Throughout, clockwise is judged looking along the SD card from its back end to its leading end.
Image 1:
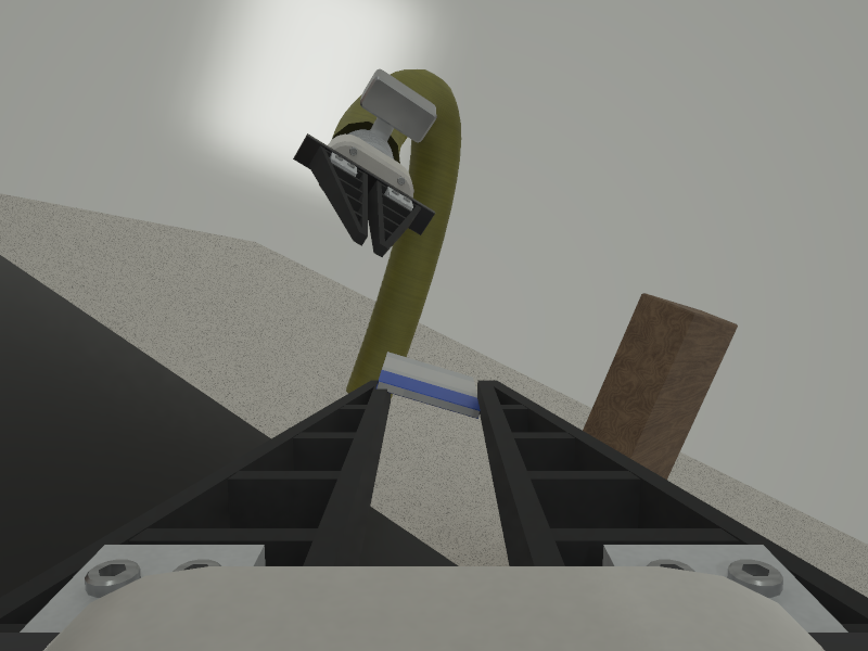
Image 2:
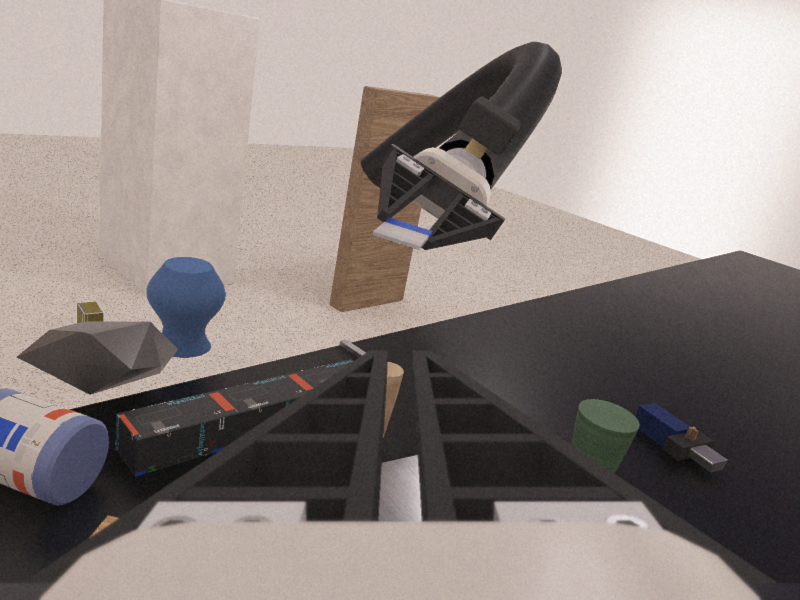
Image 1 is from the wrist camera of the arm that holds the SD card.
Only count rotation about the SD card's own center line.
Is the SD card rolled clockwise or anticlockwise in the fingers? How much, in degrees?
16.9° clockwise

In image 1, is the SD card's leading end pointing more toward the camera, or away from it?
Away

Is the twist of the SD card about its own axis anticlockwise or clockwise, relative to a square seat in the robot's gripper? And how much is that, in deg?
16.9° clockwise
